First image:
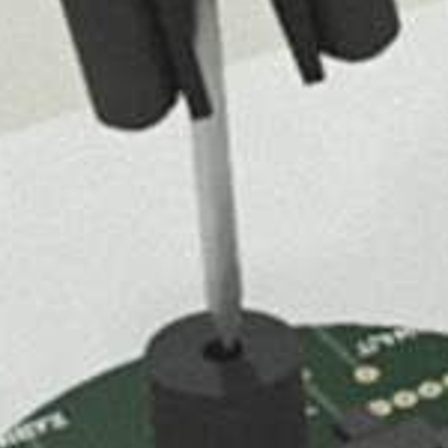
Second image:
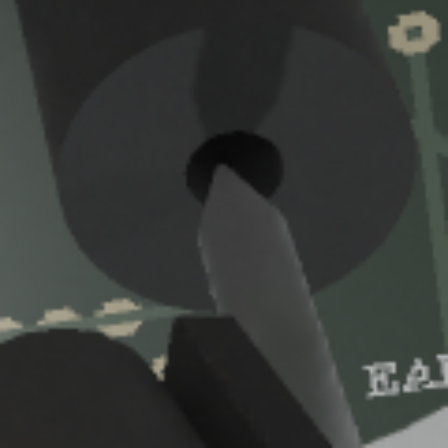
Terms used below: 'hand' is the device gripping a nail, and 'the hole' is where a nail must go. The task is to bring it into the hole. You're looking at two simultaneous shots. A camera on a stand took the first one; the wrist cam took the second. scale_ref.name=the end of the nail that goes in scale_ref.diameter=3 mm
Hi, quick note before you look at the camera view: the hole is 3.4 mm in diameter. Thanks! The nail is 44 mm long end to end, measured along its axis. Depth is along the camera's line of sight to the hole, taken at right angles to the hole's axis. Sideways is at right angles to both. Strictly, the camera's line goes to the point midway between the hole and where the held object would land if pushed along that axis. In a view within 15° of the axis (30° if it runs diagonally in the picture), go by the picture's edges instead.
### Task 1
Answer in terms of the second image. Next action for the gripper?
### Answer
It's lined up and straight, so push it straight in.
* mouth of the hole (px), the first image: (222, 350)
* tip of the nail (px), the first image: (228, 348)
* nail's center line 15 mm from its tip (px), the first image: (213, 175)
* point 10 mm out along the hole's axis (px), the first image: (212, 236)
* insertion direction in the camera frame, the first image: [0.08, 0.95, 0.31]
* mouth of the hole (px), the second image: (234, 171)
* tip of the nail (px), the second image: (222, 169)
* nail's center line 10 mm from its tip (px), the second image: (269, 320)
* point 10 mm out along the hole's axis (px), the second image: (282, 322)
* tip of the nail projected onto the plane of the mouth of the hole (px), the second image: (221, 167)
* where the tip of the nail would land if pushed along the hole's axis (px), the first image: (228, 350)
